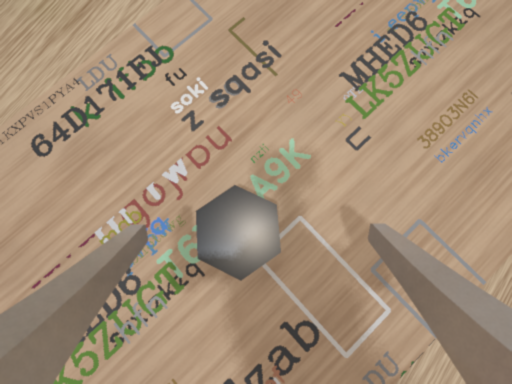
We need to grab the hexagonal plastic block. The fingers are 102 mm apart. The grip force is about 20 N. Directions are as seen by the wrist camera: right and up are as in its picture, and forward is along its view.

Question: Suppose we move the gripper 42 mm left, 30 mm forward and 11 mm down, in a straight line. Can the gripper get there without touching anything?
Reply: Yes
